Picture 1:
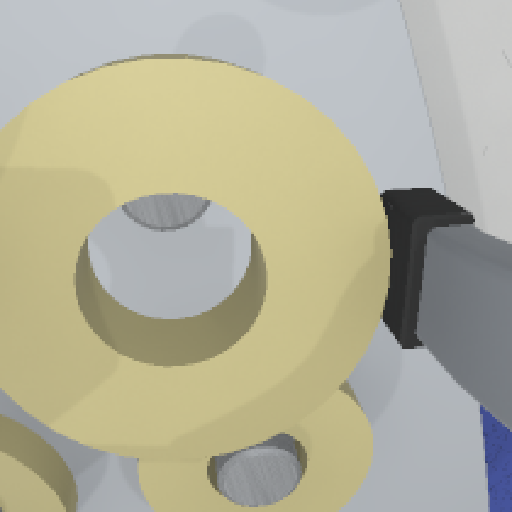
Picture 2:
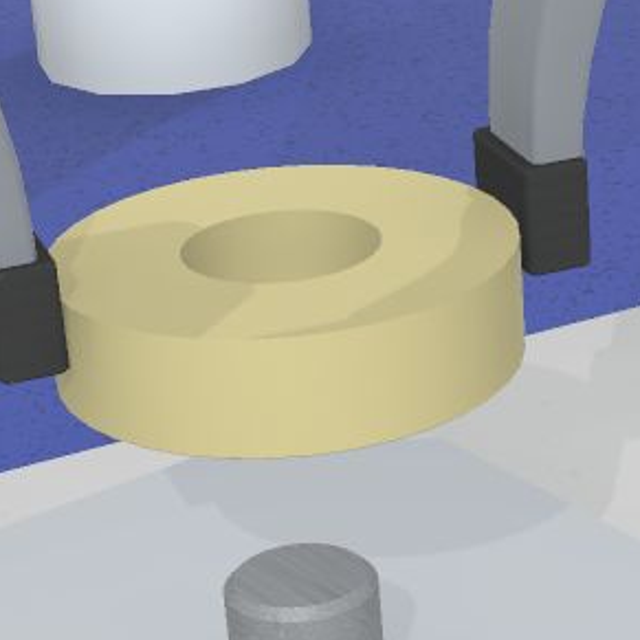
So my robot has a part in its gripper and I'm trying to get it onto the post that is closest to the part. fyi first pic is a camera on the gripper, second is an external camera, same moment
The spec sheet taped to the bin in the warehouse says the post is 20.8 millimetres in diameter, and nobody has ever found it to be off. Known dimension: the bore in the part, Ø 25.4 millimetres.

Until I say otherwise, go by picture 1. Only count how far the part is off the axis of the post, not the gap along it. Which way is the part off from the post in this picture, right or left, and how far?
Right, 1.0 mm
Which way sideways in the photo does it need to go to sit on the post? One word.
left
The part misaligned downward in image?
Yes
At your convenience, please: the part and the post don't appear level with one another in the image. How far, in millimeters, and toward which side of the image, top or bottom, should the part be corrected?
Toward the top, 1.9 mm
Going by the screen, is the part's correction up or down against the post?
The correction is up on the screen.
